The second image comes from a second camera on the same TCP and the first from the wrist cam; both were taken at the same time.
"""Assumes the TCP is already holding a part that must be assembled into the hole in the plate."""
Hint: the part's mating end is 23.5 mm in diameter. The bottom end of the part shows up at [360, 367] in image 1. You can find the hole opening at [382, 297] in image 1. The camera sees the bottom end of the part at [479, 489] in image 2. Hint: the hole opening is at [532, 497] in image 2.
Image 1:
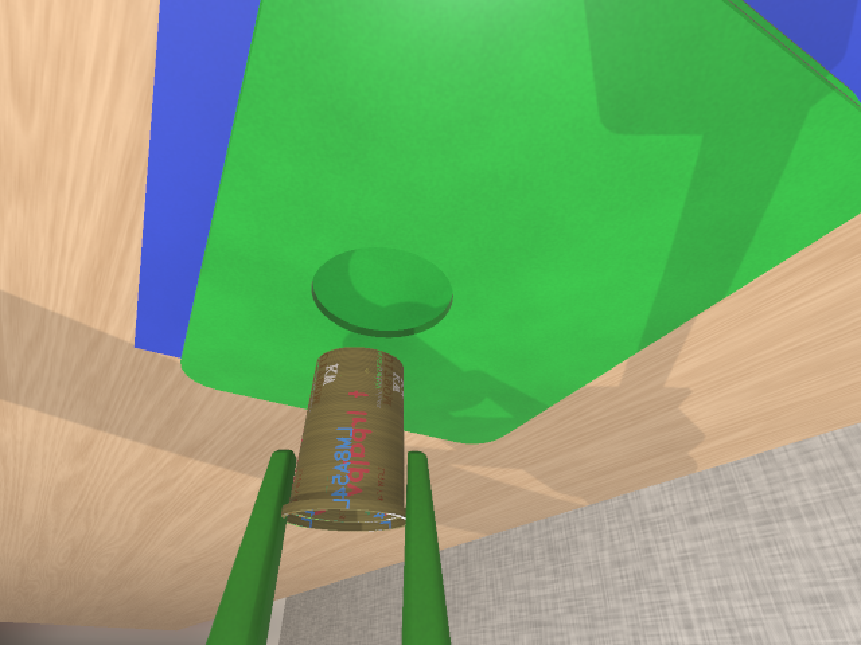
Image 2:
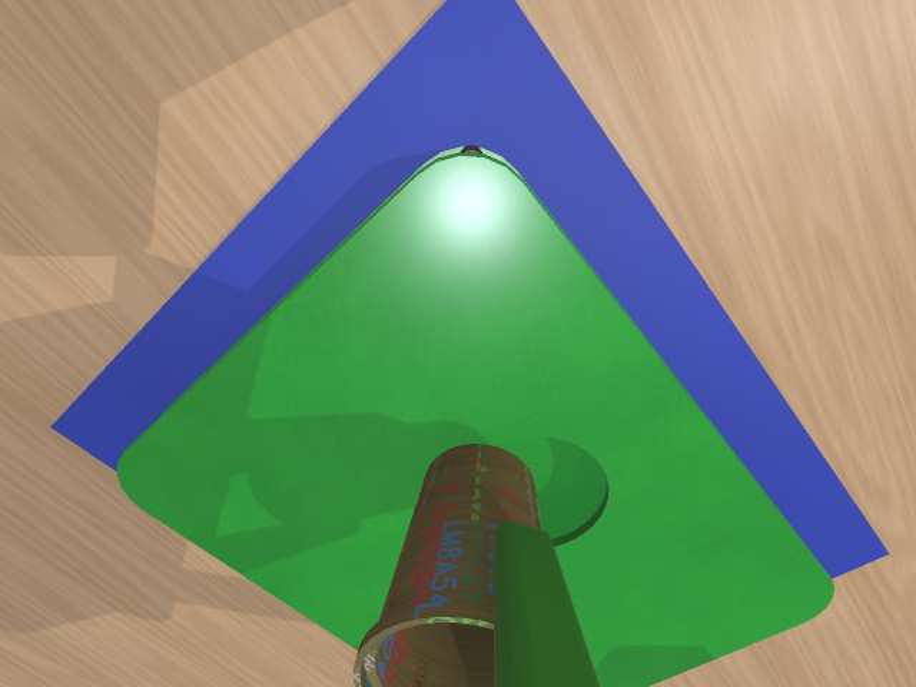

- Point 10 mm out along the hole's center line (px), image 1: [380, 329]
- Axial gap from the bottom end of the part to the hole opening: 10.9 mm
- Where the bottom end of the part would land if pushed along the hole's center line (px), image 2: [478, 455]
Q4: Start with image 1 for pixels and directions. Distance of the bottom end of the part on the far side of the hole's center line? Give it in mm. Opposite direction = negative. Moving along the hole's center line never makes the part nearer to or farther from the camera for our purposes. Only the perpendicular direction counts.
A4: 17.6
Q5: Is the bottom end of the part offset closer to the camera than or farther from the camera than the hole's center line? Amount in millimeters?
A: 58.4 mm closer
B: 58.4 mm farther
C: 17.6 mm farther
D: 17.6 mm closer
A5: C
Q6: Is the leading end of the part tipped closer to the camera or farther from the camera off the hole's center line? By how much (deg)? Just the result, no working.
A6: 5° closer
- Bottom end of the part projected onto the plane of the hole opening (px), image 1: [363, 335]
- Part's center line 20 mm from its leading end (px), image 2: [471, 570]
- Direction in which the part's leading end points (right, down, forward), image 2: [0.10, -0.41, 0.91]
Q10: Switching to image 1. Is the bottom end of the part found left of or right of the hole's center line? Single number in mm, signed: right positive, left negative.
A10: -4.2
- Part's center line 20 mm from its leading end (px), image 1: [353, 439]
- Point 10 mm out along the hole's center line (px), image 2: [537, 530]
